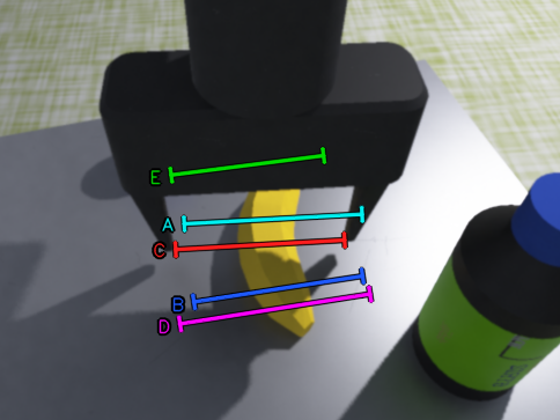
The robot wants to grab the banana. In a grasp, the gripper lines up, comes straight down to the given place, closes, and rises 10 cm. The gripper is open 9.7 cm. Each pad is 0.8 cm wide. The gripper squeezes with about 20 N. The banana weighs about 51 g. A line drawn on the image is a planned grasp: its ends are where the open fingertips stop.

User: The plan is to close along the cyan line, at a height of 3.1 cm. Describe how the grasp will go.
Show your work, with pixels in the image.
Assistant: Open fingertips: (184, 223) and (362, 214)
Way in: clear.
Between the pads: nothing. They close 0.3 cm short of it.
Answer: The fingers miss it, and close on air.
